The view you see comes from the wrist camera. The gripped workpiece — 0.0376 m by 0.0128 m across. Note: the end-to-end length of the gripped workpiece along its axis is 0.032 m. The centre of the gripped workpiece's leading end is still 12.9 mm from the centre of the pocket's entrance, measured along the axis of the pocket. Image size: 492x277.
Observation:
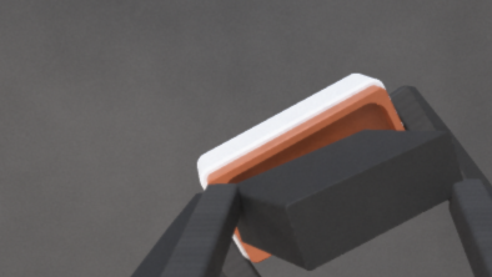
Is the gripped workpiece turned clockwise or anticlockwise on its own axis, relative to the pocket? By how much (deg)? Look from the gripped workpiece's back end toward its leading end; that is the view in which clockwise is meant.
10° clockwise

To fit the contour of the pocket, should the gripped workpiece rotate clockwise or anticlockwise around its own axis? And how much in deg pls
10° anticlockwise

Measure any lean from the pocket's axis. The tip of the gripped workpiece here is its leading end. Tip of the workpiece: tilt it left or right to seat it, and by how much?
Right by 15°

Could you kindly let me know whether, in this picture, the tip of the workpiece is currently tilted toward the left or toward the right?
The tip is tilted toward the left.

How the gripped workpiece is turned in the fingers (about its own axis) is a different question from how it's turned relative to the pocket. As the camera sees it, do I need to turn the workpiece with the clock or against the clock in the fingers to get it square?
with

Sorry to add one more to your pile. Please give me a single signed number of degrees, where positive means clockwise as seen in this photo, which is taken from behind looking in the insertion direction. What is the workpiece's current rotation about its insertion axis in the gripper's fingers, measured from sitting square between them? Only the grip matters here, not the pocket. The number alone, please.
-19

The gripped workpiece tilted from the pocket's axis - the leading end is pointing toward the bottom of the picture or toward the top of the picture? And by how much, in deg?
8° down

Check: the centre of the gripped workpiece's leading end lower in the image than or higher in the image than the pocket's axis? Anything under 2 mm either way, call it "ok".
ok

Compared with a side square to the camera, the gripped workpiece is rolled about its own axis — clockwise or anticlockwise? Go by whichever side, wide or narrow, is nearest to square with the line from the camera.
Anticlockwise
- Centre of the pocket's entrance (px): (319, 175)
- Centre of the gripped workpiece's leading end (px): (307, 183)
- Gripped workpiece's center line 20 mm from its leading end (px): (351, 191)
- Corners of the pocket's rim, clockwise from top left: (217, 185), (380, 96), (413, 165), (257, 255)
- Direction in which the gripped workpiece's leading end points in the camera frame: [-0.51, -0.03, 0.86]
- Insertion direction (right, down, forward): [-0.27, -0.18, 0.94]
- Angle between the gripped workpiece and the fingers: 33°
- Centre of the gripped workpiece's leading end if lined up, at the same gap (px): (331, 188)
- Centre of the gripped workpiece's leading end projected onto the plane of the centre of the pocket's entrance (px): (297, 170)
